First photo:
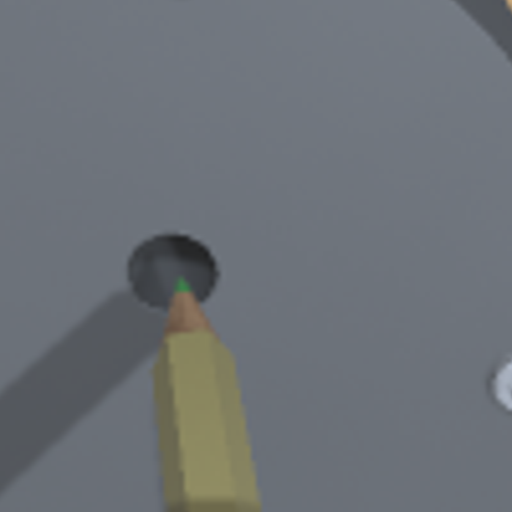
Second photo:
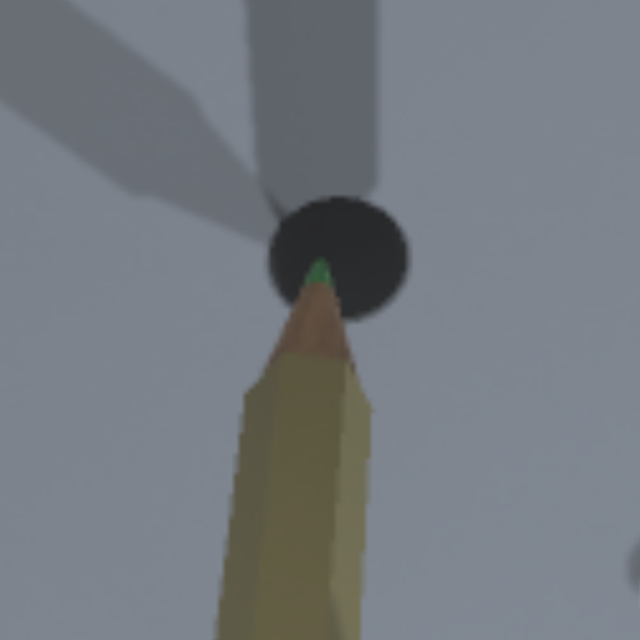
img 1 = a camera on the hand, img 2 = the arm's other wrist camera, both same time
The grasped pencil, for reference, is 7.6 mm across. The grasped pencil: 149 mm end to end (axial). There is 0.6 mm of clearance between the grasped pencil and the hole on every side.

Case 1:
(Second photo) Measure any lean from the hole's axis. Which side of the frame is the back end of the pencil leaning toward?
Left
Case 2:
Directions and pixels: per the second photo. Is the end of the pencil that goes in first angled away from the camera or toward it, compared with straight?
toward
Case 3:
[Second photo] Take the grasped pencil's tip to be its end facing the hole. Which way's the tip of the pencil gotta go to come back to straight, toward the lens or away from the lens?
Away
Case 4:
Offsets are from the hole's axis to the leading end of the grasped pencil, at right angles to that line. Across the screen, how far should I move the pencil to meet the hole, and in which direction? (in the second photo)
1.1 mm to the right
